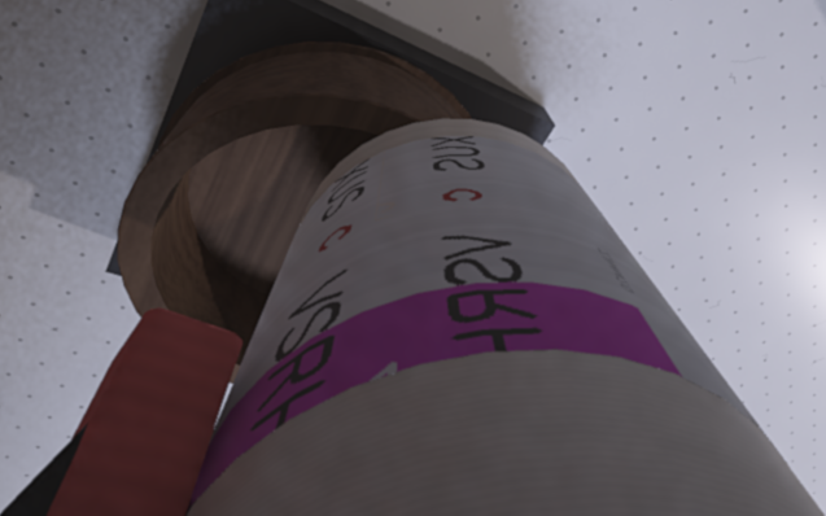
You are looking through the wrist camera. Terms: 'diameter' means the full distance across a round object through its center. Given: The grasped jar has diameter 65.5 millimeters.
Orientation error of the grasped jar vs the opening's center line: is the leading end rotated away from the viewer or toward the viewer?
away
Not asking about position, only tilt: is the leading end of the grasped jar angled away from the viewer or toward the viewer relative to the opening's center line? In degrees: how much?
away, 9°
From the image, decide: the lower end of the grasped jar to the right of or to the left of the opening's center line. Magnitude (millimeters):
right, 28.7 mm
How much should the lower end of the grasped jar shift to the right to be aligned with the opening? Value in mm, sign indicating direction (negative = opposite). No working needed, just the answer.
-28.7
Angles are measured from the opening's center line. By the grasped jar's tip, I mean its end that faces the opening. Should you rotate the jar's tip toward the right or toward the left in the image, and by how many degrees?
Toward the left, 3°
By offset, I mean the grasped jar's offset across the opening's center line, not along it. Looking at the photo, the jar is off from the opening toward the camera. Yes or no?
Yes
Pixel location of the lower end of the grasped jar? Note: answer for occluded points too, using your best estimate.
(450, 259)
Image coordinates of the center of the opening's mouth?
(321, 266)
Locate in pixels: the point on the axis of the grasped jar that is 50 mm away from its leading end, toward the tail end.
(473, 441)
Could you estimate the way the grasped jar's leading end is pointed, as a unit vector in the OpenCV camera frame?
[-0.12, -0.29, 0.95]
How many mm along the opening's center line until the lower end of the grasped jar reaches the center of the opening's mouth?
10.6 mm
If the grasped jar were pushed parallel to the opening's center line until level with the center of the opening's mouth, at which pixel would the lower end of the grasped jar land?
(445, 231)
